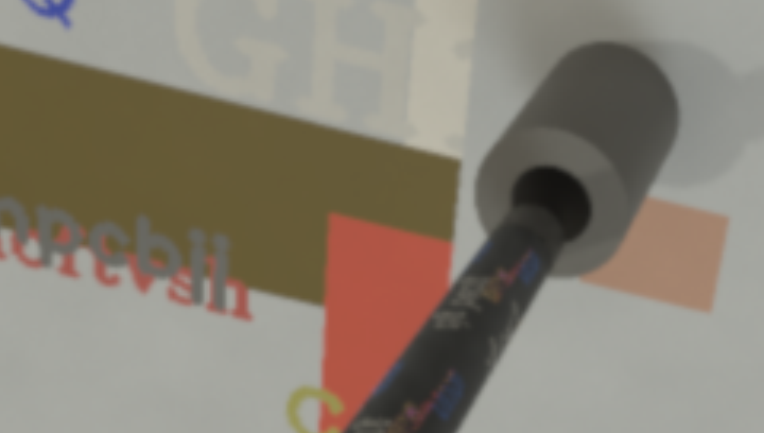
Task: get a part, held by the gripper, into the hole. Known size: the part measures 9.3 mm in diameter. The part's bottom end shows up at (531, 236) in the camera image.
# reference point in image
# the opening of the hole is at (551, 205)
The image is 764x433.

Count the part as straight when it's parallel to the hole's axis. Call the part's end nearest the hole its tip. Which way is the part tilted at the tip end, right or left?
Left
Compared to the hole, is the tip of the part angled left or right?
Left.
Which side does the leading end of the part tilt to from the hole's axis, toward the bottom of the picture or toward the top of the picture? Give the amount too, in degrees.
Down, 9 degrees
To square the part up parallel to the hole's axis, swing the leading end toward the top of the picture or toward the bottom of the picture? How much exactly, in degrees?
Up, 9 degrees
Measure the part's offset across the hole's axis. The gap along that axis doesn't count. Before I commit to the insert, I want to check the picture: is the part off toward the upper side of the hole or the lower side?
It's off toward the lower side in the picture.
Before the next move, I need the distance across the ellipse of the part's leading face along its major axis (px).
54 px
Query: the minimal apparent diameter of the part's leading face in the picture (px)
49 px
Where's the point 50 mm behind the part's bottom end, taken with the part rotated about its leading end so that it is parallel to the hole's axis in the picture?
(426, 400)
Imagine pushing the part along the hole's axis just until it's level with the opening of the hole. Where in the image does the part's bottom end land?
(538, 226)
